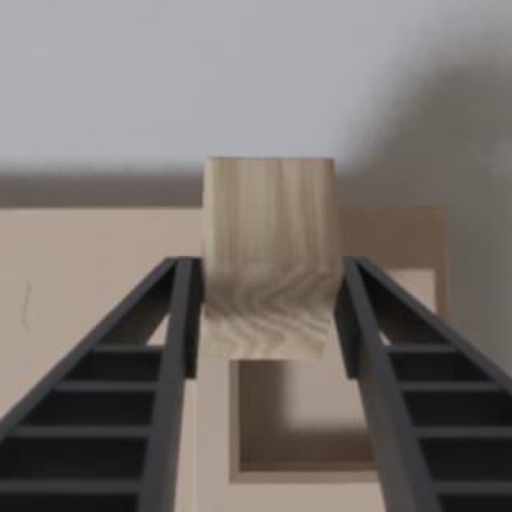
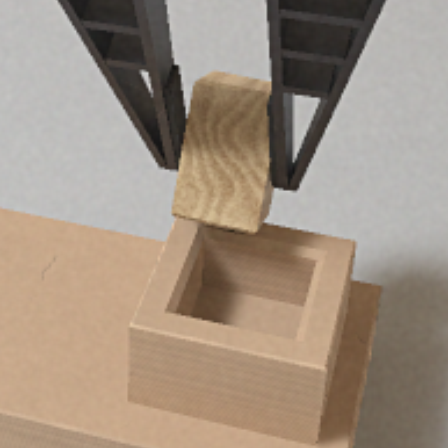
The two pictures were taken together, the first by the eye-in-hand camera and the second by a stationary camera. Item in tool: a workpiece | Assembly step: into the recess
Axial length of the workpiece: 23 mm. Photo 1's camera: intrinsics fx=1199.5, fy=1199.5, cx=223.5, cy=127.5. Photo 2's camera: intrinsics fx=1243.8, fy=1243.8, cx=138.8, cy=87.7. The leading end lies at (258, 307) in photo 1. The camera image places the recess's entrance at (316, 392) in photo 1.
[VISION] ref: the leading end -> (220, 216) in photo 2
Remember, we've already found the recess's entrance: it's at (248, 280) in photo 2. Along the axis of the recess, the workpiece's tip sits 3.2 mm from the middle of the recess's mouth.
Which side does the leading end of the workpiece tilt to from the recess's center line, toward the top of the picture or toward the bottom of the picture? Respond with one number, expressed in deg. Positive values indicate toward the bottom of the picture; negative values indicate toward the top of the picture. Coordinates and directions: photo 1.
26
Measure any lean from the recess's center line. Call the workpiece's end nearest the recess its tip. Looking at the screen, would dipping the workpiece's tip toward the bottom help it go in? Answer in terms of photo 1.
No
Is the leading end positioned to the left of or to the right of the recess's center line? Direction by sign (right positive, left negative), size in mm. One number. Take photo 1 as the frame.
-7.2
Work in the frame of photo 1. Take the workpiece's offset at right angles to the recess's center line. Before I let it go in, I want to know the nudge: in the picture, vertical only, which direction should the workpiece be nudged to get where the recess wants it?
Down
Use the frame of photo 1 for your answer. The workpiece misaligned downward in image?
No
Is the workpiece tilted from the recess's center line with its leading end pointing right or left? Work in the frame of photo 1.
left
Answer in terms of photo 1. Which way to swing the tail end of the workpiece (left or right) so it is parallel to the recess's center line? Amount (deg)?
2° left
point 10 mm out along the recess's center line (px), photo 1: (324, 397)
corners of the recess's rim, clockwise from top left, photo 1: (238, 314), (391, 314), (395, 472), (239, 473)
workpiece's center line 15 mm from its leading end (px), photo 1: (267, 247)
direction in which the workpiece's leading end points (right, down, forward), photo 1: [-0.04, 0.57, 0.82]
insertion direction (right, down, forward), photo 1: [-0.02, 0.16, 0.99]
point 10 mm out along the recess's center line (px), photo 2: (252, 232)
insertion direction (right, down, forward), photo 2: [-0.01, 0.83, 0.55]
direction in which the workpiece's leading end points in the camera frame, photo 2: [-0.16, 0.97, 0.16]
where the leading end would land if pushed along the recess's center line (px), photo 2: (219, 231)
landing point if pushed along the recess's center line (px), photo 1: (257, 307)
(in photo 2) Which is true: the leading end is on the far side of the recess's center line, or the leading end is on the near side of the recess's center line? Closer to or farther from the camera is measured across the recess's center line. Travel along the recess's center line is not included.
far side
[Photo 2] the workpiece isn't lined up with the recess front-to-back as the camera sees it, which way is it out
back, away from the camera
